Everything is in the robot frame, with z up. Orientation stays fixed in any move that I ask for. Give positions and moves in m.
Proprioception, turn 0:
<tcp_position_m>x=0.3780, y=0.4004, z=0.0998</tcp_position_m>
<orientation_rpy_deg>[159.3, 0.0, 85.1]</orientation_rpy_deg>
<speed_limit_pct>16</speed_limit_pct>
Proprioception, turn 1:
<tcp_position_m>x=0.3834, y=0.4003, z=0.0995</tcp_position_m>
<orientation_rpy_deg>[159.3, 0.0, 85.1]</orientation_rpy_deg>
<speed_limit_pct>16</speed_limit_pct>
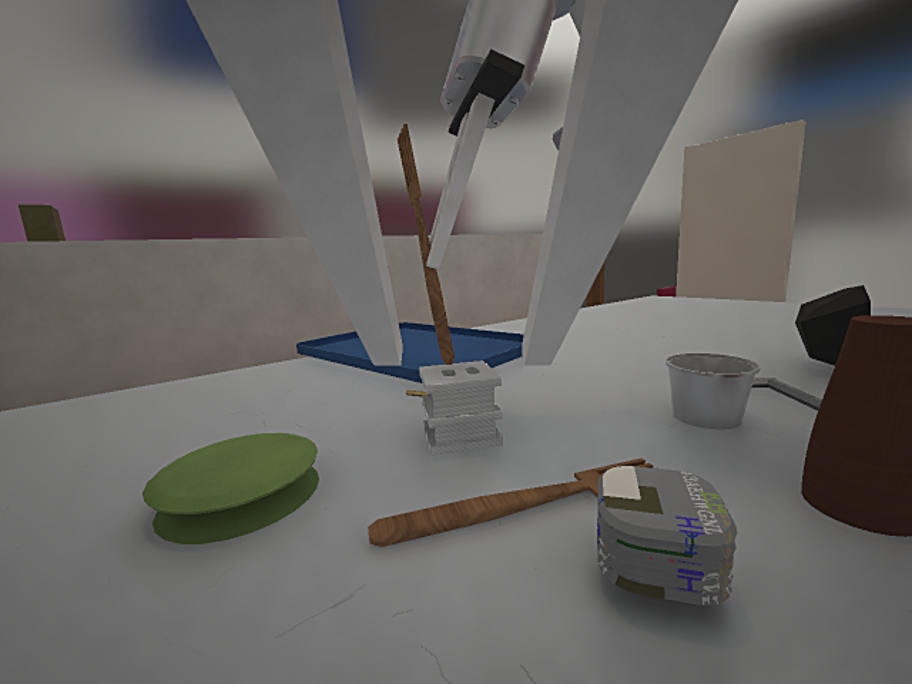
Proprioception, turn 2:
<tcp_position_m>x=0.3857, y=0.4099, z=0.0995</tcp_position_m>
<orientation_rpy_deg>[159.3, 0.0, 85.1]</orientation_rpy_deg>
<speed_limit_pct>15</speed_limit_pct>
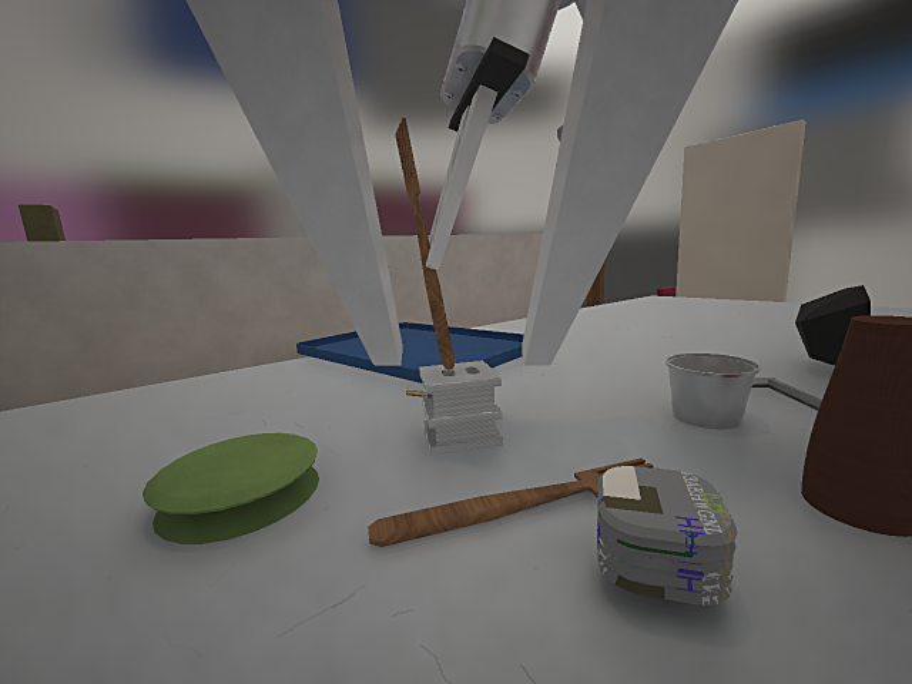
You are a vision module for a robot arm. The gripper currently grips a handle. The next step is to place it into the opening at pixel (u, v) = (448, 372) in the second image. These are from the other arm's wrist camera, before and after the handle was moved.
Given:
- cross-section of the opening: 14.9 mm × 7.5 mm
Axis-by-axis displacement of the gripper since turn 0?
x=0.0077, y=0.0095, z=-0.0003
